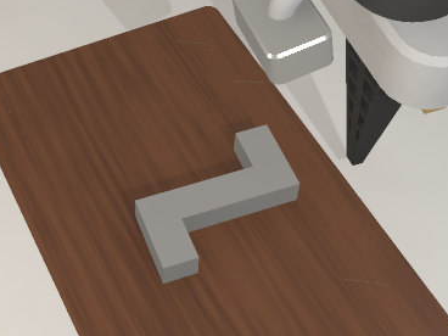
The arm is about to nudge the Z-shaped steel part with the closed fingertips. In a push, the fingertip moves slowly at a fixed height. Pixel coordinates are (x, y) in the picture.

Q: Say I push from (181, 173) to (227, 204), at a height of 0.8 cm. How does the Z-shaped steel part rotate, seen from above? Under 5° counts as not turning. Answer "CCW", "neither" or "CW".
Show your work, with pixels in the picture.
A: In the picture, it goes mostly right.
The center of mass is at (217, 200).
The push's line passes through the center of mass.
Pushing right, through the center of mass, slides it with almost no turn.
Answer: neither
